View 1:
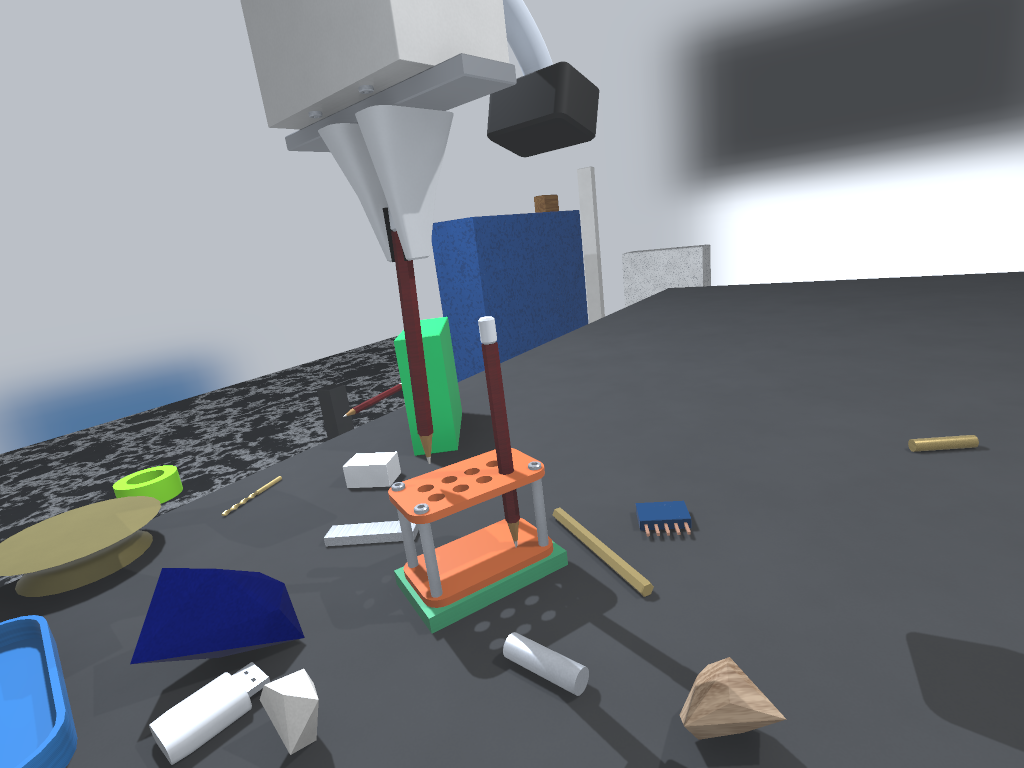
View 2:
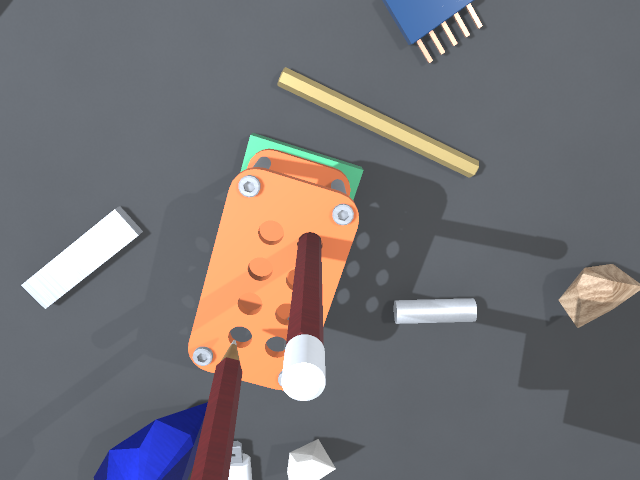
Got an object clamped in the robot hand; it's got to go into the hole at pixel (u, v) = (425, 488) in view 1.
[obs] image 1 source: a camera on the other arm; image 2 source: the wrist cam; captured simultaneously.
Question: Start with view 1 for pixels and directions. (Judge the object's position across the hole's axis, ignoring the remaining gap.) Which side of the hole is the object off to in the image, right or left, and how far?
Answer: Right, 4 mm
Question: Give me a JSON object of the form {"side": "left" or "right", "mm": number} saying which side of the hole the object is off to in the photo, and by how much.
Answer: {"side": "right", "mm": 4}
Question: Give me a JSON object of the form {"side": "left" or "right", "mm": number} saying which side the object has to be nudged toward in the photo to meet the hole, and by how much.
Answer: {"side": "left", "mm": 4}
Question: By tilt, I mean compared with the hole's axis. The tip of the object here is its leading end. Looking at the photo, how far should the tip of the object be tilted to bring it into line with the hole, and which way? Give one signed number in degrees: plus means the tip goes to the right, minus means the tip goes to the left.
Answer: 2°
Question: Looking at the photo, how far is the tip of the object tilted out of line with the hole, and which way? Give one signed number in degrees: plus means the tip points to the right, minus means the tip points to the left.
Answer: -2°
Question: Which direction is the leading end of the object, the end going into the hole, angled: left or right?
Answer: left
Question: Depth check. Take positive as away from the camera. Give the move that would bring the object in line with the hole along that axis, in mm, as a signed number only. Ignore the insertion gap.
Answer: -3
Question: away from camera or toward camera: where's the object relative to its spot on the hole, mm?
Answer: away from camera, 3 mm
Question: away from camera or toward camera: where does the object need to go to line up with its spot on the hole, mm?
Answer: toward camera, 3 mm
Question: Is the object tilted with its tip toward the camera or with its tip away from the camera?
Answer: It's tilted 3° with its tip away from the camera.
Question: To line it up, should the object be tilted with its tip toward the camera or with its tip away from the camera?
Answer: Tilt it 3° with its tip toward the camera.
